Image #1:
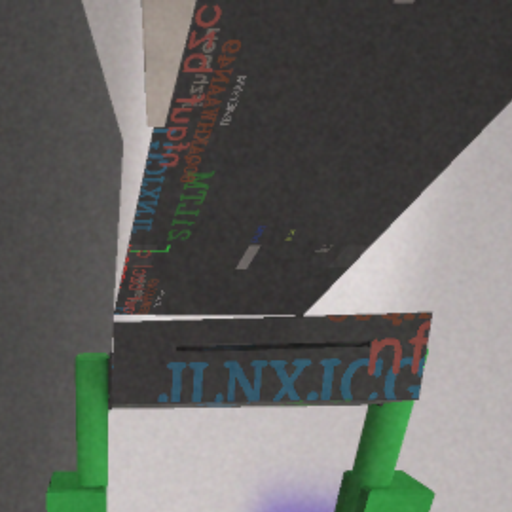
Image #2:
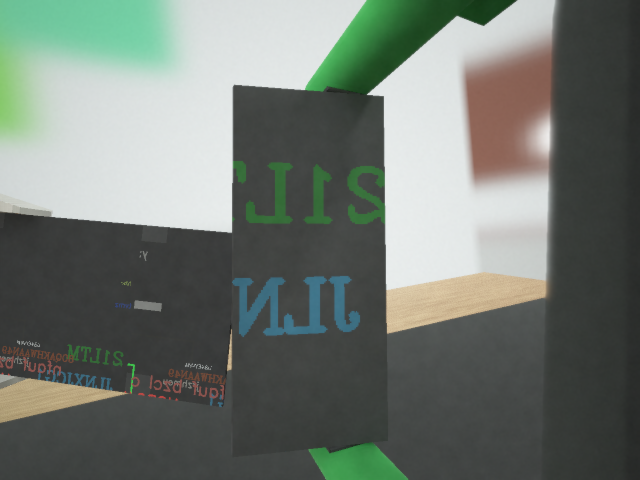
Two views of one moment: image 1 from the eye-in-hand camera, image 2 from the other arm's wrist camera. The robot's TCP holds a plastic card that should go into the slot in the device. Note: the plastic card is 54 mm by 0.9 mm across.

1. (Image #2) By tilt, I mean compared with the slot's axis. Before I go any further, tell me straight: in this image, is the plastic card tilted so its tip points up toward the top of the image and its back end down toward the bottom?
No
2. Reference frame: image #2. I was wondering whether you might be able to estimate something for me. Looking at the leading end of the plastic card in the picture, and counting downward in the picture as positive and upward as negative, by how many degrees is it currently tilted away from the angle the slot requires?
+7°
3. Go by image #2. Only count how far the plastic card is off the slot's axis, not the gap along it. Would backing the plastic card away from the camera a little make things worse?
Yes
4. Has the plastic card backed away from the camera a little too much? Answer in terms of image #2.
Yes
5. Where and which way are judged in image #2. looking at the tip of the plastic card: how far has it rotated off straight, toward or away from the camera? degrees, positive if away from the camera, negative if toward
-14°
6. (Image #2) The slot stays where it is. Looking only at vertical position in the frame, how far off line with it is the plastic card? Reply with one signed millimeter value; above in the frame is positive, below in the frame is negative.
-17.4 mm
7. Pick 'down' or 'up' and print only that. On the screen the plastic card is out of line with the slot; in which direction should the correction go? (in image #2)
up
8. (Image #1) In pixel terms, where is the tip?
(208, 314)
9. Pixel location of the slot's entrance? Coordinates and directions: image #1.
(270, 346)
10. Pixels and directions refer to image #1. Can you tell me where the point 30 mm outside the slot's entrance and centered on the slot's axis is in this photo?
(307, 327)
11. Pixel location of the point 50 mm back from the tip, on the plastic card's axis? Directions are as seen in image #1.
(283, 186)
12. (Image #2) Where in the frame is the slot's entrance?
(238, 260)
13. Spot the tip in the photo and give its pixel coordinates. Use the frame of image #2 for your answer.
(231, 319)
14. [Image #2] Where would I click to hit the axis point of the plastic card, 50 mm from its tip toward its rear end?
(86, 302)
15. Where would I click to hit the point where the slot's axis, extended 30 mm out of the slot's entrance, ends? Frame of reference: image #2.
(125, 261)
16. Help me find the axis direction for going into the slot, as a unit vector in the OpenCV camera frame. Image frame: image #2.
[0.99, 0.00, 0.16]
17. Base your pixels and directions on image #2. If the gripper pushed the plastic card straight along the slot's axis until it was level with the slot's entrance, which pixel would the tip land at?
(241, 318)
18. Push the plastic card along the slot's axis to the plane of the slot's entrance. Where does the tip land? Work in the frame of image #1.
(206, 316)
